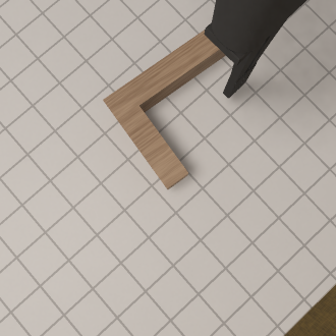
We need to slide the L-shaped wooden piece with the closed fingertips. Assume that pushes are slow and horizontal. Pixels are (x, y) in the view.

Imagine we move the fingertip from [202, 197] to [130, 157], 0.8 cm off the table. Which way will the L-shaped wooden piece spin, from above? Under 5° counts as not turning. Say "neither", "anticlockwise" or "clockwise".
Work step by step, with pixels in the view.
In the view, it goes mostly left.
The center of mass is at [164, 100].
The push's line passes below the center of mass.
Pushing left, below the center of mass, turns it clockwise.
Answer: clockwise
